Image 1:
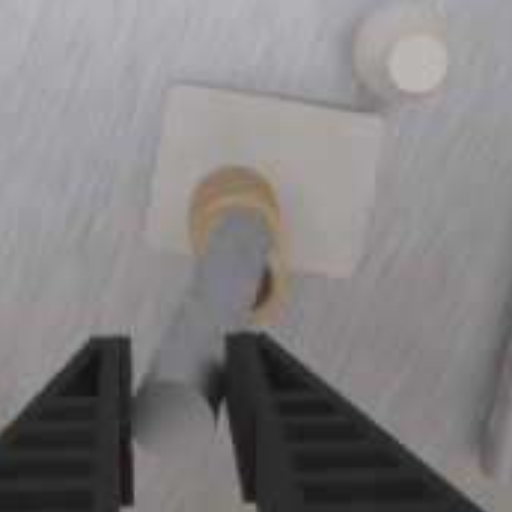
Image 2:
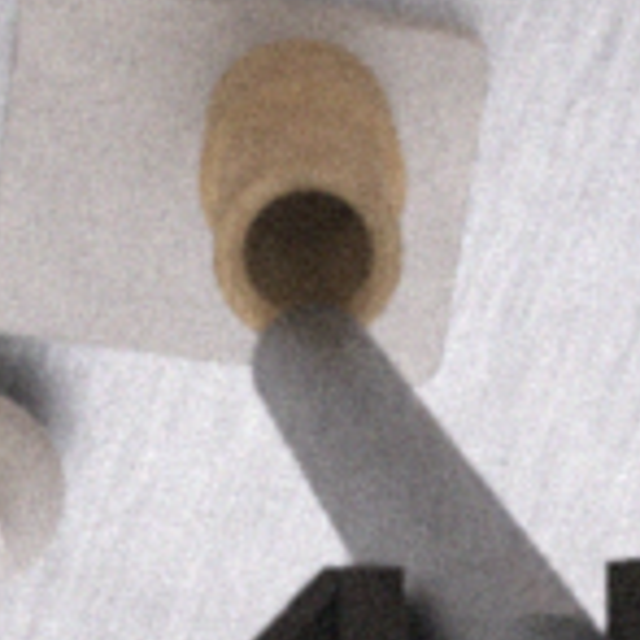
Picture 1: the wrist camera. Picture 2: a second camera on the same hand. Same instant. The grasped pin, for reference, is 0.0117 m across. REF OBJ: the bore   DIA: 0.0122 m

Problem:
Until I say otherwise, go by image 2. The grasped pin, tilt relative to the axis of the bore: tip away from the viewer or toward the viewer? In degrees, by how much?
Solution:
0°
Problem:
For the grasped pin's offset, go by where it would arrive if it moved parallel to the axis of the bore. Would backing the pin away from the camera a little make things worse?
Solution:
Yes
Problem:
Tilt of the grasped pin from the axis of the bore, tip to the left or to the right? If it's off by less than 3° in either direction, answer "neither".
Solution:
Left
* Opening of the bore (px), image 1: [242, 286]
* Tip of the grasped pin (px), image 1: [242, 240]
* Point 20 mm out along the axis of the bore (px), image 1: [247, 322]
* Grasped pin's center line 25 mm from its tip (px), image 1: [225, 283]
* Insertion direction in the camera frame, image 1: [0.02, -0.22, 0.97]
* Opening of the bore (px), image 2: [308, 256]
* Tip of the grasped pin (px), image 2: [313, 364]
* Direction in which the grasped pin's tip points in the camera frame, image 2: [-0.24, -0.19, 0.95]
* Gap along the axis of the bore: 1 mm
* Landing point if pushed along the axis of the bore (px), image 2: [313, 361]
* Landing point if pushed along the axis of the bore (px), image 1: [241, 238]
